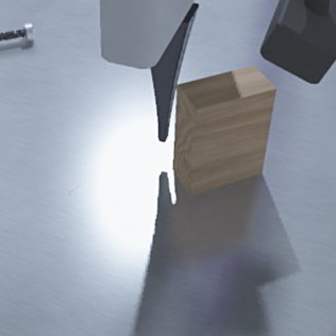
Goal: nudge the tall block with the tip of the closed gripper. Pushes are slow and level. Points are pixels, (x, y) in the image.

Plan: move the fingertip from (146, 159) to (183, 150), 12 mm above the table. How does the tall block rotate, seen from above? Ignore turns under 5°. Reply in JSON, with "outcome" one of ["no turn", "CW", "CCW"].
{"outcome": "CW"}
